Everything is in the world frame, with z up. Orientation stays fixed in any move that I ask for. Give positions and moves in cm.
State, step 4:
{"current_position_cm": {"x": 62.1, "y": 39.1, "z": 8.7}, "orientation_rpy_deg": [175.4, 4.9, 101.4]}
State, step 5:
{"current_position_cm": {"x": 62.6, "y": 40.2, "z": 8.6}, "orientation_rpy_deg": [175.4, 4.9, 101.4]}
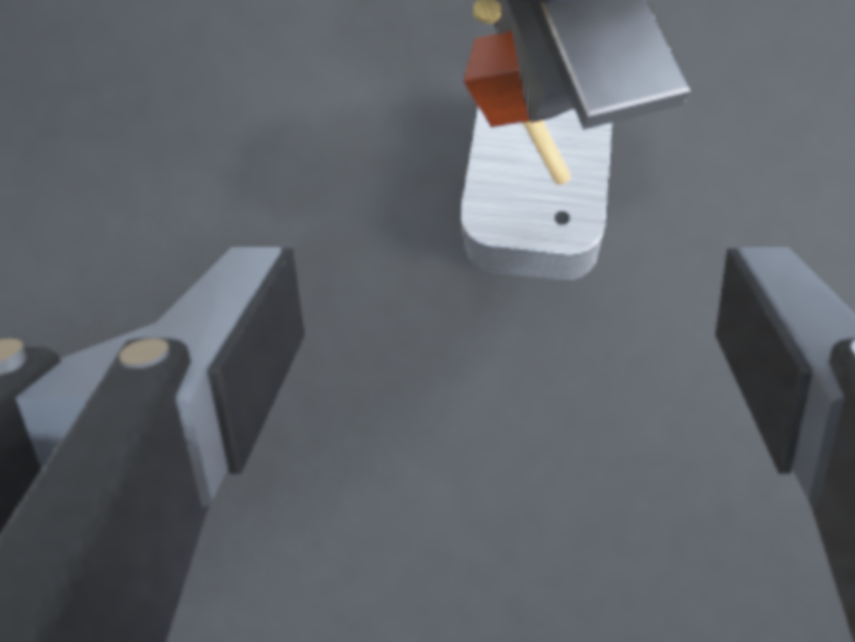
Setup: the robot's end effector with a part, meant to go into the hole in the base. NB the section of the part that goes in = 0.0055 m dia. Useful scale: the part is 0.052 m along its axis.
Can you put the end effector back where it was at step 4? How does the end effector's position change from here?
{"x": -0.5, "y": -1.1, "z": 0.1}
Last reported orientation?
[175.4, 4.9, 101.4]
